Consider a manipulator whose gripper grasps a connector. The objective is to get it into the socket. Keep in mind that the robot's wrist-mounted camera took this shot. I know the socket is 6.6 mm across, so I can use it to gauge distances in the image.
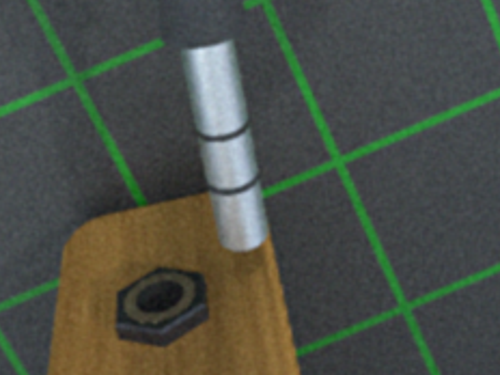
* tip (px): [244, 240]
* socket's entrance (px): [159, 296]
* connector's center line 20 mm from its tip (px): [218, 102]
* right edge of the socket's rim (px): [183, 289]
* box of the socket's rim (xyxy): [135, 280, 183, 314]
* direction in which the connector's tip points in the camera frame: [0.16, 0.93, 0.33]
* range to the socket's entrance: 14.3 cm
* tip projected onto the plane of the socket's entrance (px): [256, 293]
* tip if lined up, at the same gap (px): [146, 244]
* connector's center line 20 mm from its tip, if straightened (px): [213, 101]
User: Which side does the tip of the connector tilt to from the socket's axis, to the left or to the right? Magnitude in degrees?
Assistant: left, 1°
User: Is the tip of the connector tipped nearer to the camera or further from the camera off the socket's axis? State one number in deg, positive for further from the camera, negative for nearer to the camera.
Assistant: +2
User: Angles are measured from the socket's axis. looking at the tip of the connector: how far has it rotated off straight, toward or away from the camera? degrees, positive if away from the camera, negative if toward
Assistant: +2°
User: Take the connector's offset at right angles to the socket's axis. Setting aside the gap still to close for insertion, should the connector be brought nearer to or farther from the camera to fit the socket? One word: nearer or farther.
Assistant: farther
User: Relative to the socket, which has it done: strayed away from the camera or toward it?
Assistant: toward
